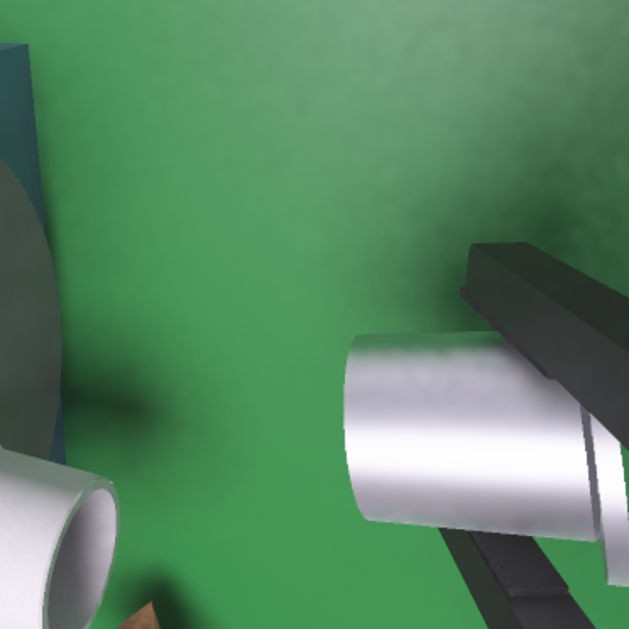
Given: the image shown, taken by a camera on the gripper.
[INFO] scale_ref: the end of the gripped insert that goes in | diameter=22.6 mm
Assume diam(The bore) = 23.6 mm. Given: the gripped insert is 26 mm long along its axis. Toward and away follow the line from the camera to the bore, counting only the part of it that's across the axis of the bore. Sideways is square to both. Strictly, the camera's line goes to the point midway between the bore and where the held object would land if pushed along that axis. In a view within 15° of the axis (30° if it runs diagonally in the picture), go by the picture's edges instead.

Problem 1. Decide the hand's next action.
Swing the gripped insert's tail end 9° down in the image and 10° away from the camera, pivoting on its leading end. Shift the gripped insert 28.1 mm down in the image and 20.8 mm away from the camera. Then slide it straight in.

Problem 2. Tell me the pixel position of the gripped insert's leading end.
(366, 424)

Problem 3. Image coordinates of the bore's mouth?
(84, 564)

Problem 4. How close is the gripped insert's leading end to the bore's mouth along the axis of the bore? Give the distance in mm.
40.8 mm

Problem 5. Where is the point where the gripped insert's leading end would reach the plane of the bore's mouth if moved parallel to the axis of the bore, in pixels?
(81, 365)

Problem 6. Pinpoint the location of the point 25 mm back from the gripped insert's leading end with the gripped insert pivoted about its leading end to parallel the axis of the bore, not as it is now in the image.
(597, 472)
